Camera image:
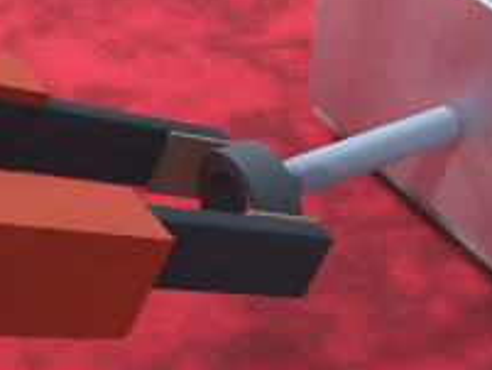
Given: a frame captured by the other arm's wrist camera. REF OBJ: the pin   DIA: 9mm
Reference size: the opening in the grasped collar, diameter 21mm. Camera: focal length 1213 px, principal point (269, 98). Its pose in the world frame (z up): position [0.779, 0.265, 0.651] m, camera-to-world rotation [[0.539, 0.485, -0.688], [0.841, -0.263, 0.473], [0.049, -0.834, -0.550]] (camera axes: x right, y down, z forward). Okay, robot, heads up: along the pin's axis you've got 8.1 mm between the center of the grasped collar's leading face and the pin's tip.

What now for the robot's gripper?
It's lined up and straight, so guide it straight on.
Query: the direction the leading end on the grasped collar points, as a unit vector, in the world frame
[0.00, 1.00, 0.00]
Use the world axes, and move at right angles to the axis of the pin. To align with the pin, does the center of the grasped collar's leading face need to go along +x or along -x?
-x
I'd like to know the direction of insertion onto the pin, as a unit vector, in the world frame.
[0.00, 1.00, 0.00]
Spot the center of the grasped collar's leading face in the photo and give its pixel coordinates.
(268, 203)
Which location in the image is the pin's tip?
(286, 181)
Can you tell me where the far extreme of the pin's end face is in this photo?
(280, 183)
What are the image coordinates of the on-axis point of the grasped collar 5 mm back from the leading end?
(249, 210)
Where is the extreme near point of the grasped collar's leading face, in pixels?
(298, 193)
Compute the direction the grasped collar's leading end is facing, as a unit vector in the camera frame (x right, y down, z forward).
[0.84, -0.26, 0.47]
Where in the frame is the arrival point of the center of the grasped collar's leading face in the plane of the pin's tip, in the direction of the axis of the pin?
(299, 192)
